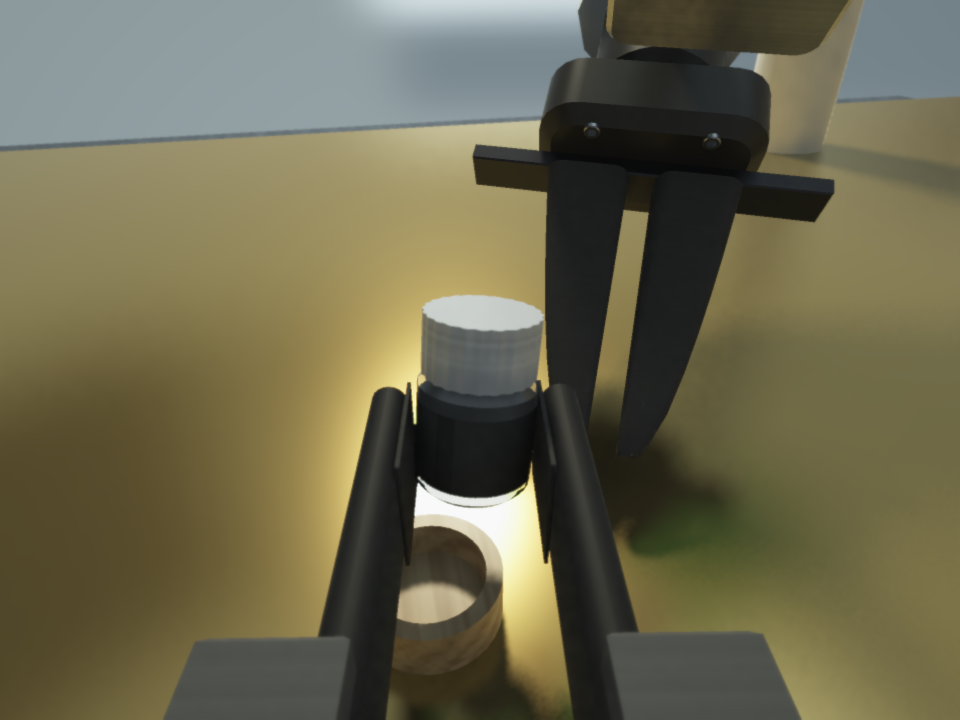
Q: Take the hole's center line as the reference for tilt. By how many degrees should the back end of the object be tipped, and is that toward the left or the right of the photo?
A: 5°, toward the left.
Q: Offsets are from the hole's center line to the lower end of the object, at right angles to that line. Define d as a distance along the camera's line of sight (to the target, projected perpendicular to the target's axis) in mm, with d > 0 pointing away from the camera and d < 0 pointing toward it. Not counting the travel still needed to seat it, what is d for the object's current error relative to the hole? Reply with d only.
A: 7
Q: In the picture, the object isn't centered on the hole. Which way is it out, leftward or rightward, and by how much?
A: Rightward, 10 mm
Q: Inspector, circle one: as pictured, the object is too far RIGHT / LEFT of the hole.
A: Right
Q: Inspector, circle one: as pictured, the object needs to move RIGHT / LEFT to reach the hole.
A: Left
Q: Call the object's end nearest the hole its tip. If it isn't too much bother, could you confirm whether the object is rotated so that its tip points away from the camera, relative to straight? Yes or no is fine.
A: No
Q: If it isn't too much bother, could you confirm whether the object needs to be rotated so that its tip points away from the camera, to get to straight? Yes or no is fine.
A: Yes
